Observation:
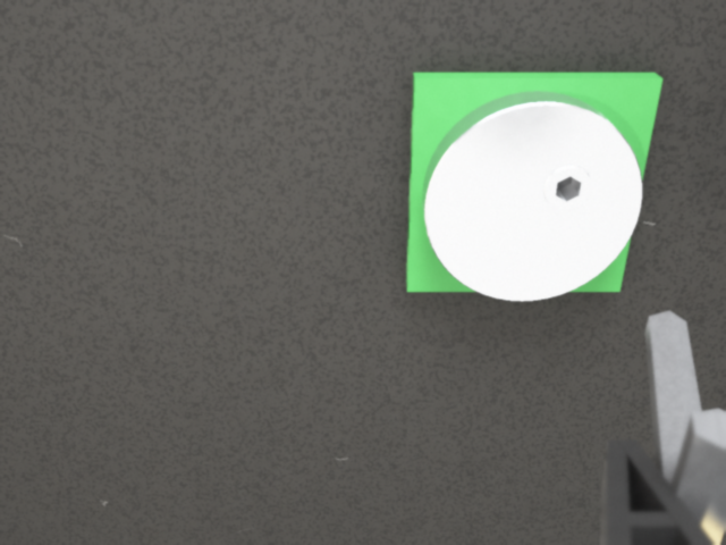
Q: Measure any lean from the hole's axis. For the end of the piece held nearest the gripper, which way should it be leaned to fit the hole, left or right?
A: right

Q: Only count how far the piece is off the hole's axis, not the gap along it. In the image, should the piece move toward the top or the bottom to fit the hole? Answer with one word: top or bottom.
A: bottom
